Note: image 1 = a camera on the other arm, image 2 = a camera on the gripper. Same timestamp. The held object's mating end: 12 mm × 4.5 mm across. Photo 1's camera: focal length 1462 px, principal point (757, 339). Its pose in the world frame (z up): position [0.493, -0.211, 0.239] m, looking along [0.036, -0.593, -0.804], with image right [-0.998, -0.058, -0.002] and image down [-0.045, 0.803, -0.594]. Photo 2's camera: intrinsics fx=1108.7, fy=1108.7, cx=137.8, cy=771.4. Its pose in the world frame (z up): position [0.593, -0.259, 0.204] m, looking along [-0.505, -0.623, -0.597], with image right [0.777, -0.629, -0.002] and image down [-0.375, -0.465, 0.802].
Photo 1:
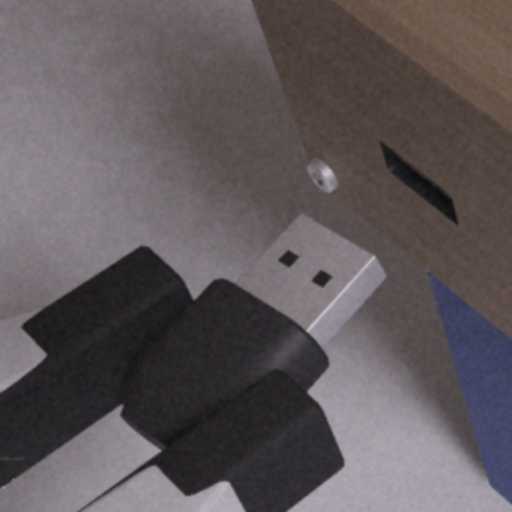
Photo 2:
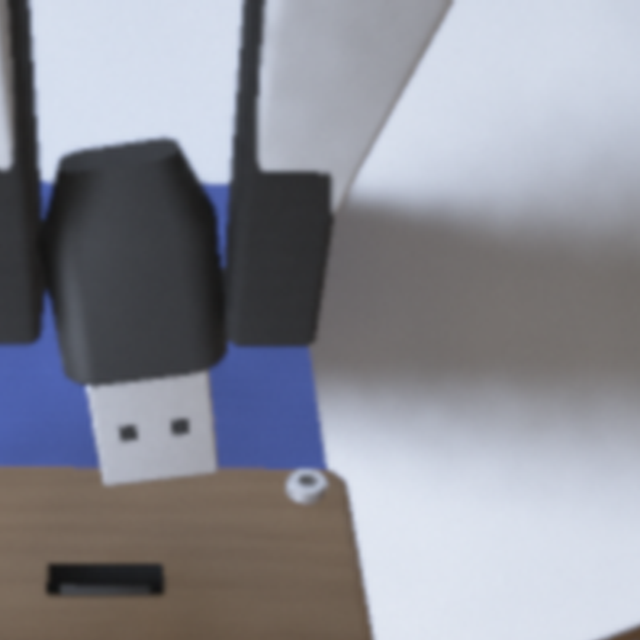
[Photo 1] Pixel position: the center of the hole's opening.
(418, 182)
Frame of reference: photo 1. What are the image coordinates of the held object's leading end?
(344, 243)
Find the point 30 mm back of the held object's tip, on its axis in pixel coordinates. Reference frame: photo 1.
(163, 441)
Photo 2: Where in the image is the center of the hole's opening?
(105, 579)
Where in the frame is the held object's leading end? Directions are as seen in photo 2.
(161, 469)
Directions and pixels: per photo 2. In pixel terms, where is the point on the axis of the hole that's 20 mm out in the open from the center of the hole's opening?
(102, 421)
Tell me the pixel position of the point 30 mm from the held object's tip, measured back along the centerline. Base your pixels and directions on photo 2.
(118, 161)
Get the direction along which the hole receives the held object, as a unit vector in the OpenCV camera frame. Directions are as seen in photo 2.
[-0.01, 0.60, 0.80]
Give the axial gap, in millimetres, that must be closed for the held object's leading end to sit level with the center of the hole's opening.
8.2 mm
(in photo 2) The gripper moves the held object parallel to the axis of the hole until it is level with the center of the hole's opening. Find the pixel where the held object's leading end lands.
(159, 529)
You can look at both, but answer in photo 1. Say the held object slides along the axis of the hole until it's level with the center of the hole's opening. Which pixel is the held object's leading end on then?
(400, 204)
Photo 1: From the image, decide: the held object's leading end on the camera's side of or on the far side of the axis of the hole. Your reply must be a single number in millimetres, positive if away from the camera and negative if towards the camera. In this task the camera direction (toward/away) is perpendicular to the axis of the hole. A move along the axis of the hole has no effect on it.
10.0
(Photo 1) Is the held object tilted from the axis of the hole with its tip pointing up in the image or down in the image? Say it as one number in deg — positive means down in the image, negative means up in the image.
-11.9
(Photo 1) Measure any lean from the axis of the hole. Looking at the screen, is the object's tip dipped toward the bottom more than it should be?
No
